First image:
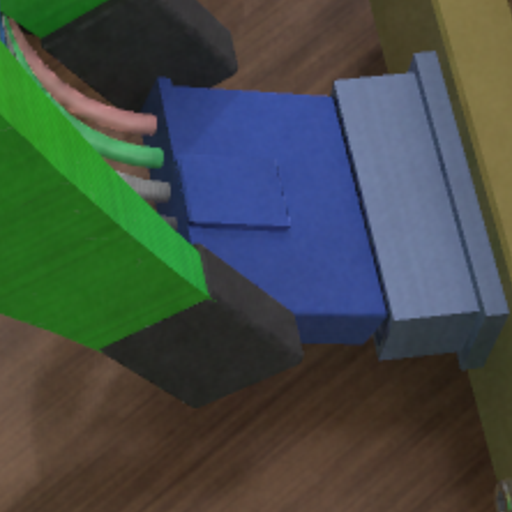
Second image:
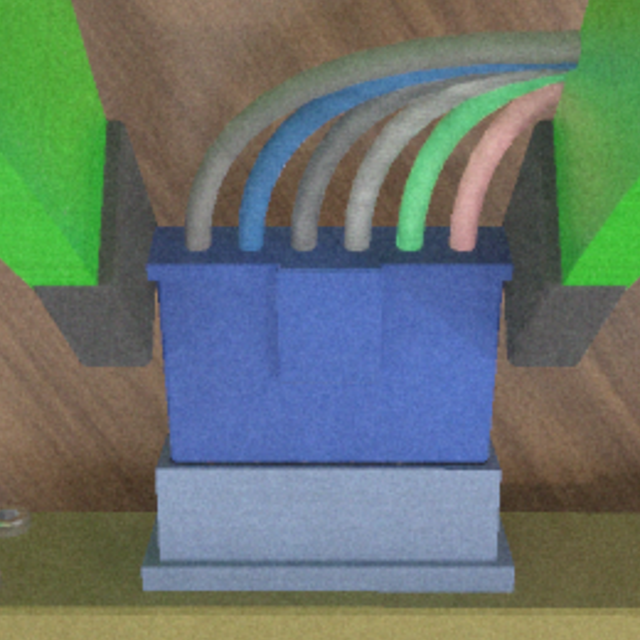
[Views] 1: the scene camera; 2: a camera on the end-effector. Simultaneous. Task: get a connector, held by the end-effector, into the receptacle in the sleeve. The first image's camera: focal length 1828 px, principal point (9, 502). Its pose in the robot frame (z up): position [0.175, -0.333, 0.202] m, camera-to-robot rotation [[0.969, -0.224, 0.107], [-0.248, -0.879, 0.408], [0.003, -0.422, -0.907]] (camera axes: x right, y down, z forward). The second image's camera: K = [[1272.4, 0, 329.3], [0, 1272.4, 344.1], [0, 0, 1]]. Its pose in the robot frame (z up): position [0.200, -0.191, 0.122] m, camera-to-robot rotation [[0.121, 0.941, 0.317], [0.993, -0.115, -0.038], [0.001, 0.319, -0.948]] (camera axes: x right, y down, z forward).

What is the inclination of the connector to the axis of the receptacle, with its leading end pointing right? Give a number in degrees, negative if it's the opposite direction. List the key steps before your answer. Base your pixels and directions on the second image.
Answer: Leading end at (329, 442)
20 mm back along its center line: (329, 306)
If it were straight, that would be at (330, 289)
The difference has a component of 0.4 px left
At about 8.42 px/mm, that's 0.4 / 8.42 = 0.0 mm
Its back end leans asin(0.0 / 20) = 0° that way
Answer: 0
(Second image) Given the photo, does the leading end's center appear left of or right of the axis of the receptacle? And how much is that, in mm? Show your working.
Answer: Leading end at (329, 442), receptacle at (328, 450)
Gap along the axis ≈ 1.2 mm
Pushed straight in, it lands at (329, 450)
Its miss has a component of 1.4 px right
Scale that way ≈ 7.94 px/mm
Offset = 1.4 / 7.94 = 0.2 mm
Answer: Right, 0.2 mm
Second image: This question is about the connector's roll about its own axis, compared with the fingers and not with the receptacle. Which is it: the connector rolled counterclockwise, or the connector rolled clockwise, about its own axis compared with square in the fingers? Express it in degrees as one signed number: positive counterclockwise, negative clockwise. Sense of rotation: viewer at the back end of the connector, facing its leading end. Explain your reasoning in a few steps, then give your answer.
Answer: Across its leading end, its midline runs from (174, 442) to (485, 442)
Square in the fingers, that would run from (174, 442) to (485, 442)
So it's rolled about 0°
Answer: 0
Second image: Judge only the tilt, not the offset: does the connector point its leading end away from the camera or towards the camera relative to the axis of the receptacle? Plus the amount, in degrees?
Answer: Away, 15 degrees
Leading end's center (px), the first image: (348, 218)
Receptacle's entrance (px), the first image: (356, 218)
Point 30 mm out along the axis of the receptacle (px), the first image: (156, 240)
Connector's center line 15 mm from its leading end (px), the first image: (255, 214)
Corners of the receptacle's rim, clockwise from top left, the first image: (334, 92), (390, 317), (378, 348), (324, 128)
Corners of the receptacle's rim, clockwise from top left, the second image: (175, 436), (480, 437), (489, 465), (167, 464)
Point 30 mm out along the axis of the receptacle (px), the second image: (328, 217)
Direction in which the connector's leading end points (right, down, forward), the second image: [0.00, 0.83, 0.55]
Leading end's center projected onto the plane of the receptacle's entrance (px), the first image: (355, 217)
